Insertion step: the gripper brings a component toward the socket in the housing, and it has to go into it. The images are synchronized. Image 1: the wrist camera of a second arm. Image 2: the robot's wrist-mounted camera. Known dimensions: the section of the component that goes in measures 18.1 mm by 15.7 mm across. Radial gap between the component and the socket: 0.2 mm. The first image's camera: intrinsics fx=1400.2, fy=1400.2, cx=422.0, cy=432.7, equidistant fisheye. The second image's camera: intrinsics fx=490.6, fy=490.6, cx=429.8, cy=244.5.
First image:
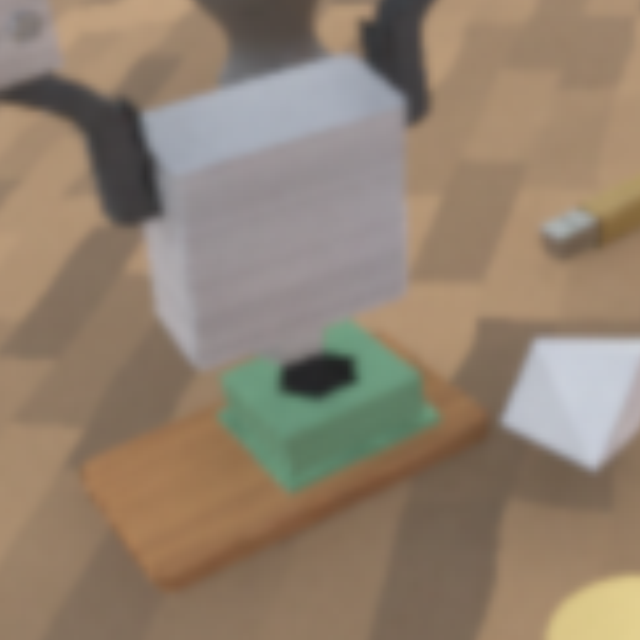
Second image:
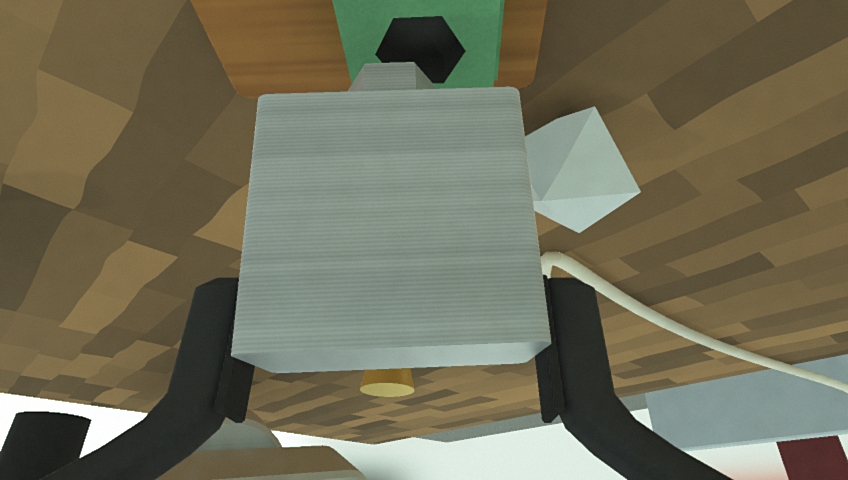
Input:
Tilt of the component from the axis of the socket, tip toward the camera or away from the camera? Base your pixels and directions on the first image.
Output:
away

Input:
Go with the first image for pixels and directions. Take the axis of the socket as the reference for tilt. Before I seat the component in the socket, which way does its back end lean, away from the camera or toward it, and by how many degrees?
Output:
Toward the camera, by 8 degrees.

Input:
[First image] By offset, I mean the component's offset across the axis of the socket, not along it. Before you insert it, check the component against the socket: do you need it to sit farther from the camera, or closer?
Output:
Farther

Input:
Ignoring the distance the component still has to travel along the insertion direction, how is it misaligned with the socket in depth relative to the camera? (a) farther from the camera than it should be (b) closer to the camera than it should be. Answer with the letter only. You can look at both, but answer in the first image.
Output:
b

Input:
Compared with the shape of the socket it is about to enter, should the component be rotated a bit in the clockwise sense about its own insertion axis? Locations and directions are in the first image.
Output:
No

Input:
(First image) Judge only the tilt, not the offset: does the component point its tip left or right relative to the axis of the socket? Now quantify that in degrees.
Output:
5° left
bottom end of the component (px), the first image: x=284, y=336
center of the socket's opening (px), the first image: x=318, y=374
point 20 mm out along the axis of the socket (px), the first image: x=301, y=288
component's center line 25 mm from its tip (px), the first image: x=276, y=230
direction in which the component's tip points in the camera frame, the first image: [0.00, 0.72, 0.69]
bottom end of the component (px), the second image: x=392, y=90
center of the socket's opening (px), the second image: x=420, y=52
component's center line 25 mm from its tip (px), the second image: x=394, y=209
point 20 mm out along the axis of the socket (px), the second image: x=419, y=125
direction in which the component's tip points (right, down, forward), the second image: [-0.04, -0.93, 0.36]
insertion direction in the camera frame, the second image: [0.00, -0.86, 0.51]
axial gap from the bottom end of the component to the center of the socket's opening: 11.2 mm
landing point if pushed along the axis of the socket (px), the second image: x=394, y=51
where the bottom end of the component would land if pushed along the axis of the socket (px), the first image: x=294, y=383
